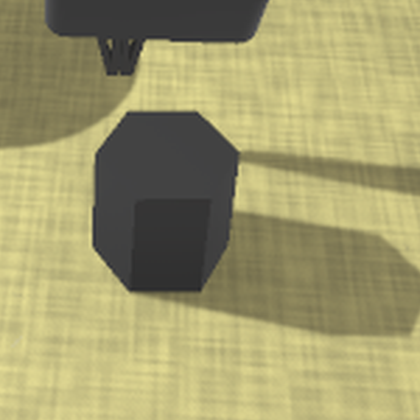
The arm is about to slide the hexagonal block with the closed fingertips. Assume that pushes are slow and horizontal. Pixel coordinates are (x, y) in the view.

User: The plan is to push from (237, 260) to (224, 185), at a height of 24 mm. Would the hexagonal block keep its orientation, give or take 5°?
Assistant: No
